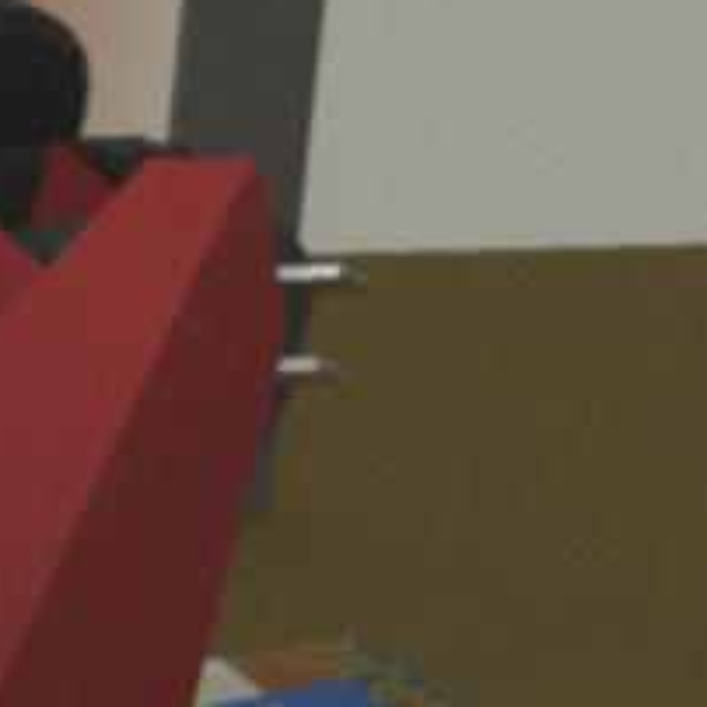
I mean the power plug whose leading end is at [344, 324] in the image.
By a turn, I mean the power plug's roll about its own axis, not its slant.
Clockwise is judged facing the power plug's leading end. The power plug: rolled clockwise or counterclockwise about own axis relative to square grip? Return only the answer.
Clockwise
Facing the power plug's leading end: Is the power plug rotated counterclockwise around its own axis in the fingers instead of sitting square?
No
